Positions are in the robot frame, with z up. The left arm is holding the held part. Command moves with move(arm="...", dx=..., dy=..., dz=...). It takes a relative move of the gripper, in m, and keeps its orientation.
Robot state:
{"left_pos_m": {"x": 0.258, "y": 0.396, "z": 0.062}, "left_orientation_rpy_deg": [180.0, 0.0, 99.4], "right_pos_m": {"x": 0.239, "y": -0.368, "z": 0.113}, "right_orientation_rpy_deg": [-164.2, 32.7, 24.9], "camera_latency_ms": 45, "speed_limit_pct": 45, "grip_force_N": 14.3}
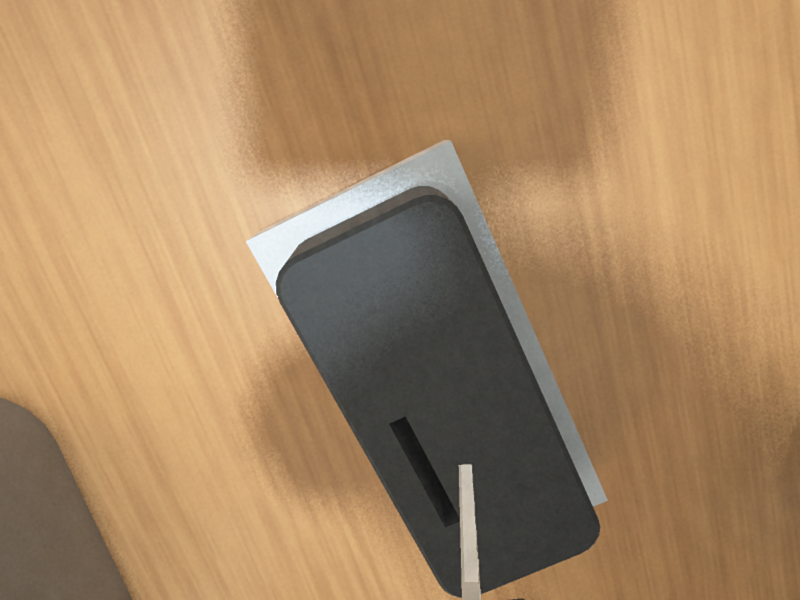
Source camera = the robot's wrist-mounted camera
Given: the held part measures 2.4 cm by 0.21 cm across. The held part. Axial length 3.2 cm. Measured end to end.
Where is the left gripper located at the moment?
{"x": 0.258, "y": 0.396, "z": 0.062}
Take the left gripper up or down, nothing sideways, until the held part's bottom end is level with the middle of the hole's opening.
move(arm="left", dx=0.000, dy=0.000, dz=-0.013)
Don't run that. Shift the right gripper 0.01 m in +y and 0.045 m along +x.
move(arm="right", dx=0.045, dy=0.010, dz=0.000)
